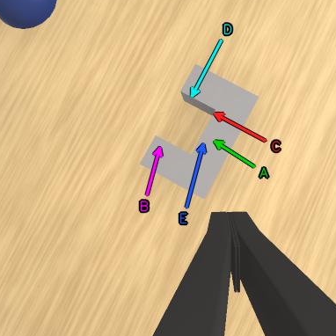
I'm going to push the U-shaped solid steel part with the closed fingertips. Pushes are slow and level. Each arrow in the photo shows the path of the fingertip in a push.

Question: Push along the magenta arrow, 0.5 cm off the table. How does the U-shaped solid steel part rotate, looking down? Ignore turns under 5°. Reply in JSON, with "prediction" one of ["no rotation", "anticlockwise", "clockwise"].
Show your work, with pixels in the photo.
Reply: The push goes from [147, 194] to [159, 148].
In the photo, it goes mostly up.
The center of mass is at [204, 134].
The push's line passes left of the center of mass.
Pushing up, left of the center of mass, turns it clockwise.
Answer: {"prediction": "clockwise"}
